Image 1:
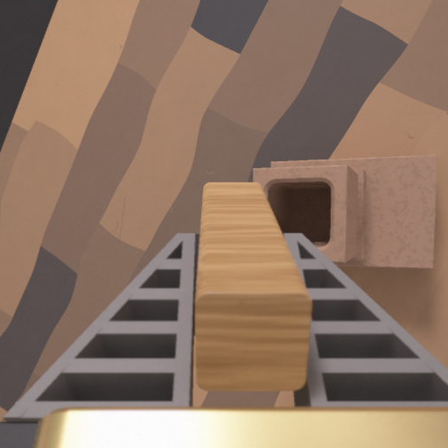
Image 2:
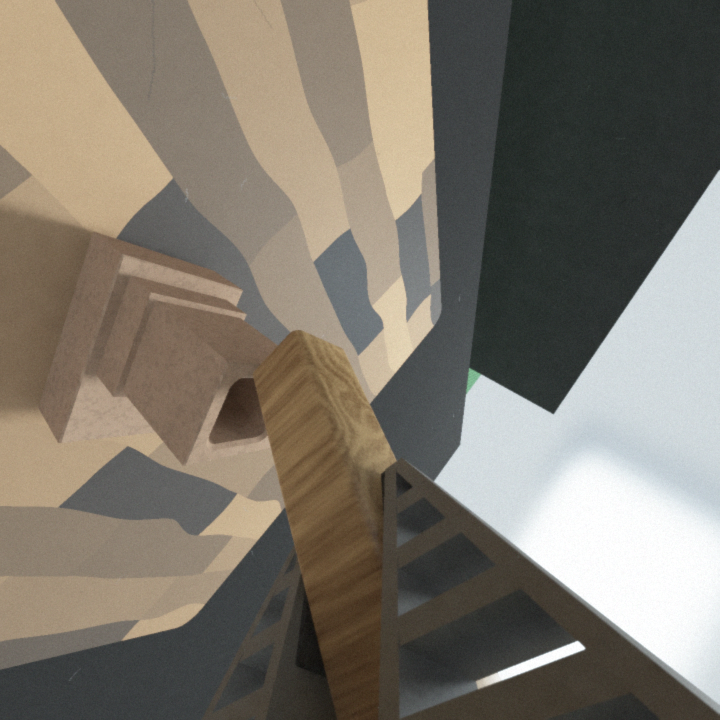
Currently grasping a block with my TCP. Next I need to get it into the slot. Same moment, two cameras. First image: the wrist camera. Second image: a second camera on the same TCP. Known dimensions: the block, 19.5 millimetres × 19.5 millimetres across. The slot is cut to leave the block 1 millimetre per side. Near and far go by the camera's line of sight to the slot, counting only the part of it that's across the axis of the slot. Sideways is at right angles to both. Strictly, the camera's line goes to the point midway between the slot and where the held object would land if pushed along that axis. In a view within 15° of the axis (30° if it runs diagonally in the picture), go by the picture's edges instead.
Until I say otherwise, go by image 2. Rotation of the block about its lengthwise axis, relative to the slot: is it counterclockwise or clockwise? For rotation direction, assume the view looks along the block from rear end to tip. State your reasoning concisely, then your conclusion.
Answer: Across its tip, its midline runs from x=278, y=384 to x=323, y=339
Matched to the slot, that would run from x=280, y=384 to x=321, y=338
So it's rolled about 3° clockwise
Final answer: Clockwise
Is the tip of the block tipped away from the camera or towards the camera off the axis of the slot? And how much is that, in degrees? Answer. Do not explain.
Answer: 6° away
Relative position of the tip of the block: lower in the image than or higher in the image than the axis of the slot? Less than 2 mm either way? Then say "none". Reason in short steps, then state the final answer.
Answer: Tip at x=300, y=362, slot at x=252, y=412
Gap along the axis ≈ 7.1 mm
Pushed straight in, it lands at x=283, y=350
Its miss has a component of 67.3 px up in the image
Scale that way ≈ 3.56 px/mm
Offset = 67.3 / 3.56 = 18.9 mm
Final answer: Higher
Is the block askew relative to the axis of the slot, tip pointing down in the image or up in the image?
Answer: Up
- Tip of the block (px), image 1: x=232, y=211
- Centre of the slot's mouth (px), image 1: x=297, y=214
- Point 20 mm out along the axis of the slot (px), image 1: x=283, y=213
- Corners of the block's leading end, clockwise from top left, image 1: x=203, y=182, x=262, y=182, x=260, y=238, x=203, y=238
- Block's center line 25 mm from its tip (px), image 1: x=235, y=233
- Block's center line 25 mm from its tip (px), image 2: x=328, y=440
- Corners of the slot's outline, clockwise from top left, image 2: x=236, y=380, x=292, y=381, x=265, y=438, x=207, y=448
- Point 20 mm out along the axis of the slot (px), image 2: x=297, y=453
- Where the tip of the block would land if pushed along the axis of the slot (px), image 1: x=239, y=211
